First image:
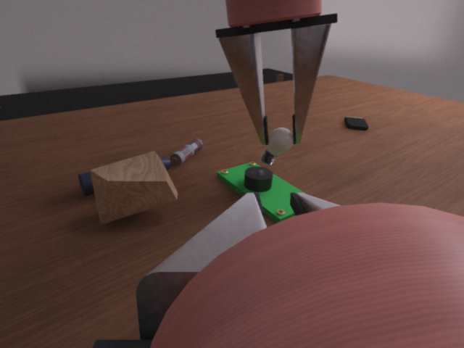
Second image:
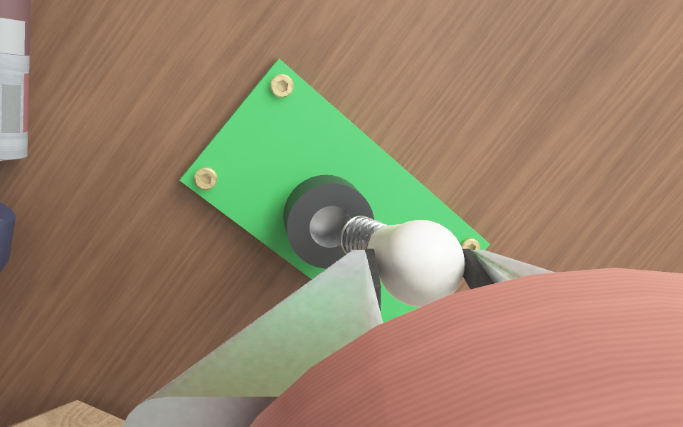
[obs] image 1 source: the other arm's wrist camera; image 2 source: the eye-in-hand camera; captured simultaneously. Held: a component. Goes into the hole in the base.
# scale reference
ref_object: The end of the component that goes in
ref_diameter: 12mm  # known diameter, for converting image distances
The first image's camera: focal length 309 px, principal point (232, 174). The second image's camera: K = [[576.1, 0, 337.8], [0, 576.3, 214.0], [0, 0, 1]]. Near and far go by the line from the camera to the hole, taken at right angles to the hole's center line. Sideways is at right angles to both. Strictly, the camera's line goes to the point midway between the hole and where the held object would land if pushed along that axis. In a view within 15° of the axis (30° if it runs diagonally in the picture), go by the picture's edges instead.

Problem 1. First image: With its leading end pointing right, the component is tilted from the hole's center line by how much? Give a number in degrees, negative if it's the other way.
-26.9
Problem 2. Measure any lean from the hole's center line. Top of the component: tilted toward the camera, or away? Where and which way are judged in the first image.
Toward
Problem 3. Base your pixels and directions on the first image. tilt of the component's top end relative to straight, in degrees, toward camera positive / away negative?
+4.9°
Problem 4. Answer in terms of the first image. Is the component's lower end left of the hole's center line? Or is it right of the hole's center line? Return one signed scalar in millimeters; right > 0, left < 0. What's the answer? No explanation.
+5.1
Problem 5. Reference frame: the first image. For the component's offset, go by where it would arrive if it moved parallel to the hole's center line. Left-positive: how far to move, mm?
5.1 mm
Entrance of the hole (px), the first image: (258, 172)
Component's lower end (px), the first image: (265, 161)
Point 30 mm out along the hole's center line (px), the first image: (261, 142)
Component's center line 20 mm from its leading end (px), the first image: (277, 144)
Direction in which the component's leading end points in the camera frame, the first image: [-0.47, 0.70, 0.53]
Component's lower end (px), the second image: (355, 235)
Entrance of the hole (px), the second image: (331, 227)
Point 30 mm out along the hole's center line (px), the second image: (350, 261)
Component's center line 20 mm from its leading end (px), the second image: (405, 256)
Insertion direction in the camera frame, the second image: [-0.17, -0.26, 0.95]
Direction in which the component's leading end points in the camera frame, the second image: [-0.60, -0.24, 0.76]
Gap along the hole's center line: 12.3 mm
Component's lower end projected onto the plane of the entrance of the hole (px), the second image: (347, 223)
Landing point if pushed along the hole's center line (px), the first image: (264, 173)
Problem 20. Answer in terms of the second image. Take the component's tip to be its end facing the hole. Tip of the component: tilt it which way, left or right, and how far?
22.6° to the right
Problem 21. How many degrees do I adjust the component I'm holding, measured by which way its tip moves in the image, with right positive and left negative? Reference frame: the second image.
22.6°
